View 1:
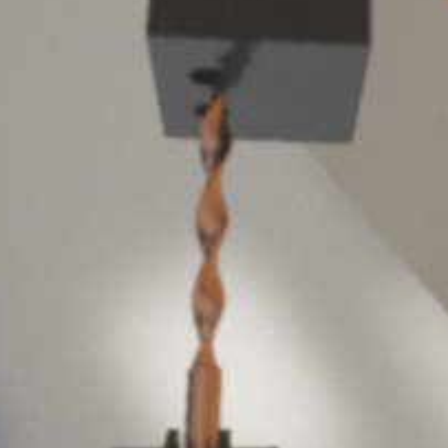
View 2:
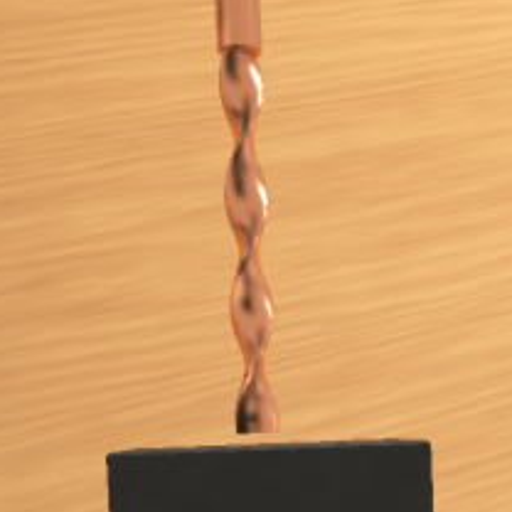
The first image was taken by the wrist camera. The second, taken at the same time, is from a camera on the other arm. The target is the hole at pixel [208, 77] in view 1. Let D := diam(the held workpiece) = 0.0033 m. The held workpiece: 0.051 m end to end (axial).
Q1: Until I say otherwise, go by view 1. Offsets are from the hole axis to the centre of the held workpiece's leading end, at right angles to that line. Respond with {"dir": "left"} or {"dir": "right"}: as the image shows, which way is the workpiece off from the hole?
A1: {"dir": "right"}
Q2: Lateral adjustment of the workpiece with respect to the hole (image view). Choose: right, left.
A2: Left
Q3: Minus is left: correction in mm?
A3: -1 mm
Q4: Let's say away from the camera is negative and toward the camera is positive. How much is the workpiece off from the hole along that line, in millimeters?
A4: -3 mm
